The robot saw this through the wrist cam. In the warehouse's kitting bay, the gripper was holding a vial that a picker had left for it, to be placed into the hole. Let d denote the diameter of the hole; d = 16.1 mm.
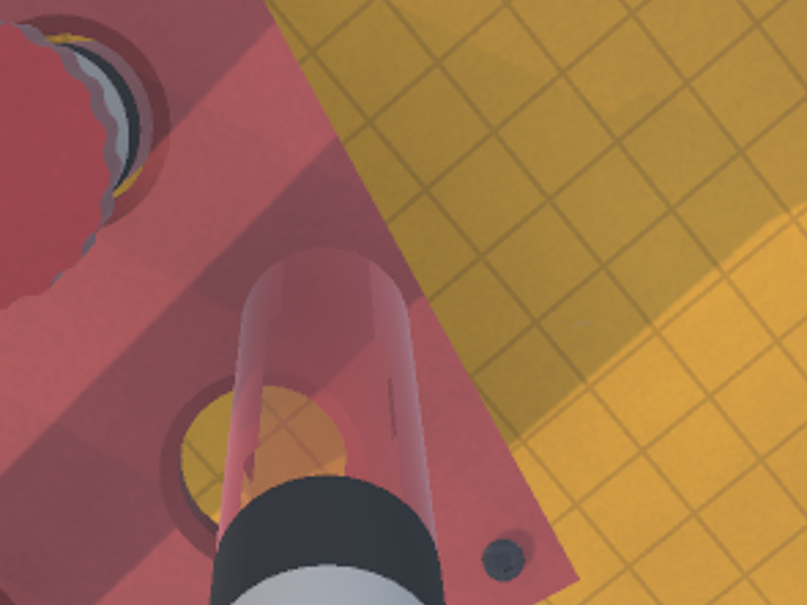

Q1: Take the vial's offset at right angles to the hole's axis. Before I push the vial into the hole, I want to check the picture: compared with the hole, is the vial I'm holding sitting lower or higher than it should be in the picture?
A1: higher
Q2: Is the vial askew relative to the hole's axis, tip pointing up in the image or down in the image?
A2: up
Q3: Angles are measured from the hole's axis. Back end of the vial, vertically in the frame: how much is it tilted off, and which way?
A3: 11°, down
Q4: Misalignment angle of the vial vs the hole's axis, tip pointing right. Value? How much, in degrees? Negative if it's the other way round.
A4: 1
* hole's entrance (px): (263, 472)
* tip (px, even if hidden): (325, 324)
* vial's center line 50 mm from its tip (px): (326, 572)
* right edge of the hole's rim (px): (348, 472)
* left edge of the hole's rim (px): (177, 473)
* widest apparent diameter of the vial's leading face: 150 px
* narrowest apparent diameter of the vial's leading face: 141 px
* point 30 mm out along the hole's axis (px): (259, 553)
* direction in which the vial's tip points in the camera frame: [0.00, -0.41, 0.91]
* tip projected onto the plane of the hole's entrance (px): (323, 311)
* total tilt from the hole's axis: 11°
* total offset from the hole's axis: 16 mm
